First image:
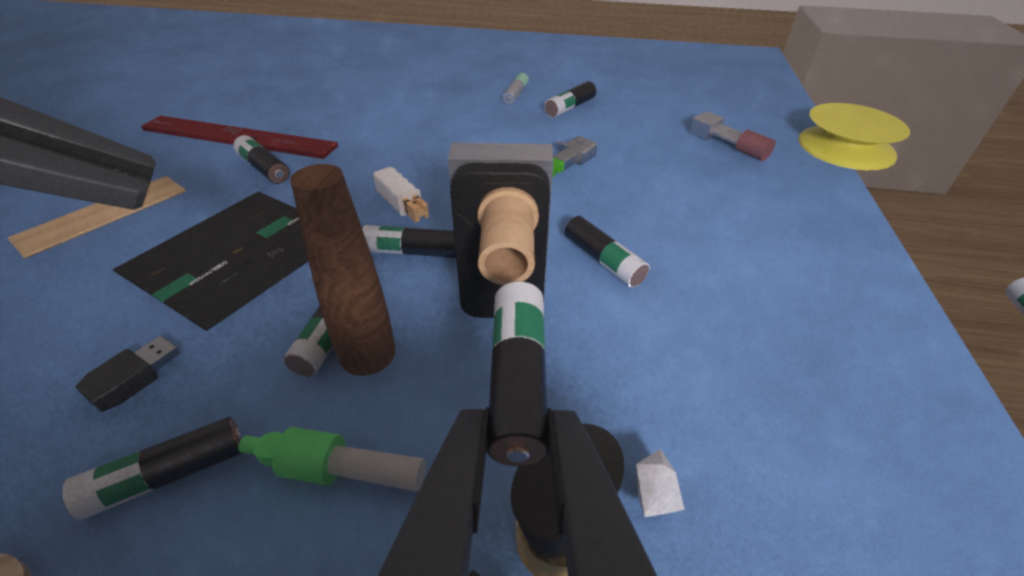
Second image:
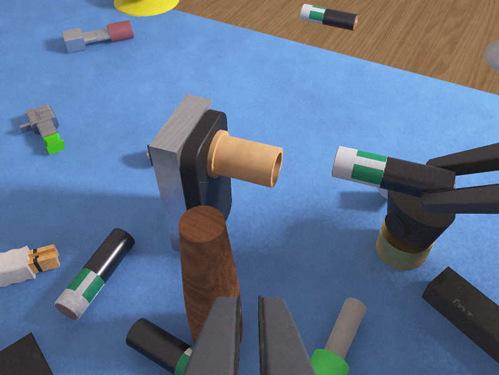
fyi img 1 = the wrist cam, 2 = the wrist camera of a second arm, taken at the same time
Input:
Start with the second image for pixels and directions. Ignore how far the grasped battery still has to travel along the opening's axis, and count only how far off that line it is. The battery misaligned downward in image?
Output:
No
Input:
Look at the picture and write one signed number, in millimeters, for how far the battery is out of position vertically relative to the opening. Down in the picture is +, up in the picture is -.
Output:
-9.1 mm
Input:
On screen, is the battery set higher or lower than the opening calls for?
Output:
higher
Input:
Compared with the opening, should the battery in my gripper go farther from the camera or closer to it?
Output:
It should go farther from the camera.
